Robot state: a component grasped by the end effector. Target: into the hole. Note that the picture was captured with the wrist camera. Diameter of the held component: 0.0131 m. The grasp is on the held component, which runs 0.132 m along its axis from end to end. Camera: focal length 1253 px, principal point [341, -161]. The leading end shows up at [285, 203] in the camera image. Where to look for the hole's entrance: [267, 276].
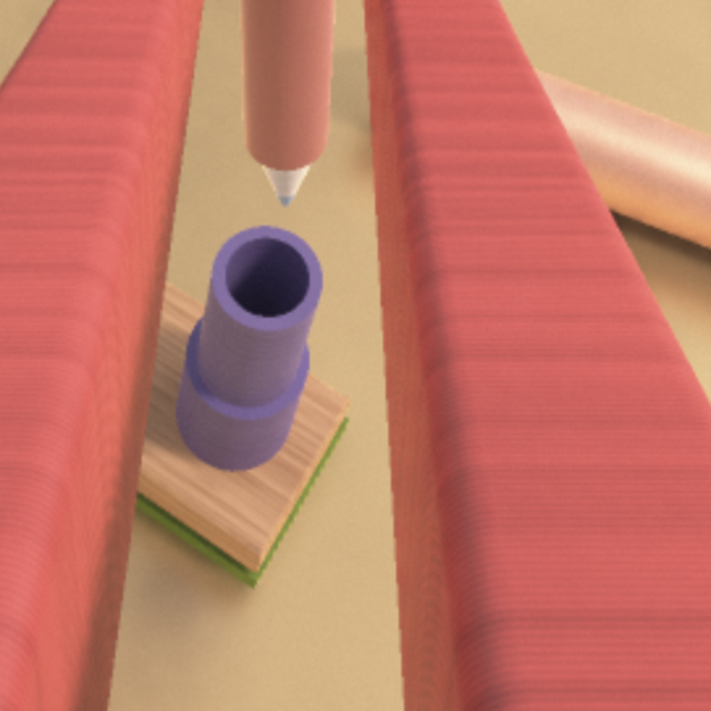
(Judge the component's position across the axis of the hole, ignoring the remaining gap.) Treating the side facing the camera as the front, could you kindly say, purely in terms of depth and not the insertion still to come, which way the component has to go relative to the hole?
Toward the front
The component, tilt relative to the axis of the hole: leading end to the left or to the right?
Right
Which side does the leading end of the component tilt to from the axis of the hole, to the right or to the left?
Right
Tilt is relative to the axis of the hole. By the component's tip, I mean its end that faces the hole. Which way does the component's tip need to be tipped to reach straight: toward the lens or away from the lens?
Toward the lens, by 2°.
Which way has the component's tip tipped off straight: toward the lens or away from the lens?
Away from the lens, by 2°.
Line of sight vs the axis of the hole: 29°
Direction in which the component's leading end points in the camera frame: [-0.03, 0.74, 0.67]
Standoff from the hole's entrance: 1.32 cm
